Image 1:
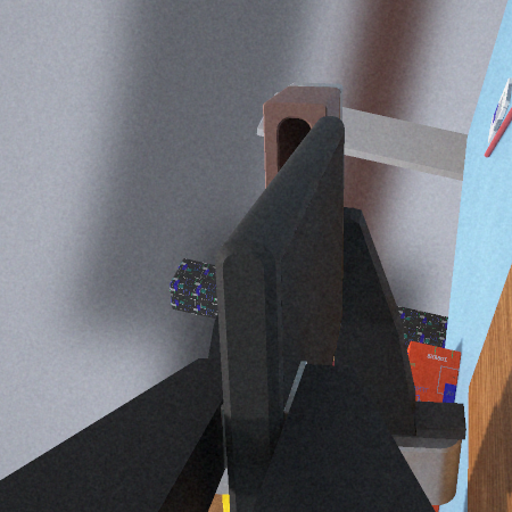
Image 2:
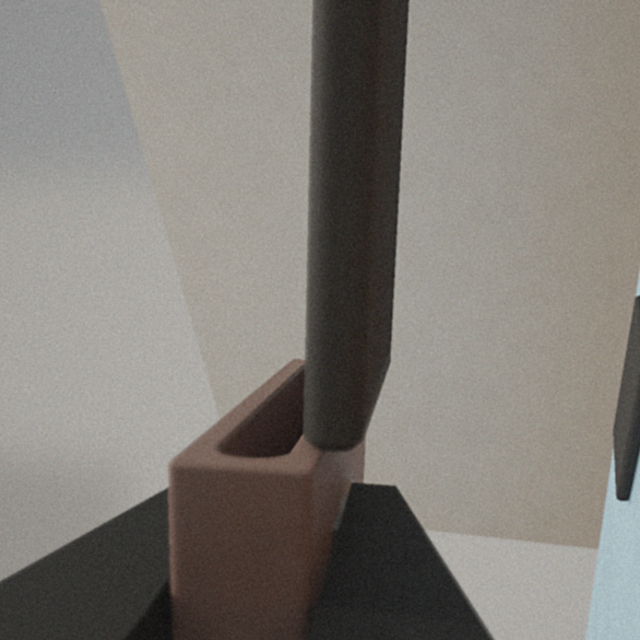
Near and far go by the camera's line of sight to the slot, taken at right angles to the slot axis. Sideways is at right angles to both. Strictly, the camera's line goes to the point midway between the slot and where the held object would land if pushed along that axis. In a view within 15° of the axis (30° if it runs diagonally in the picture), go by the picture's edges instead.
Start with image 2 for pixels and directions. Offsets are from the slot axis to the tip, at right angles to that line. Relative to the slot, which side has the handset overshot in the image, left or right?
Right
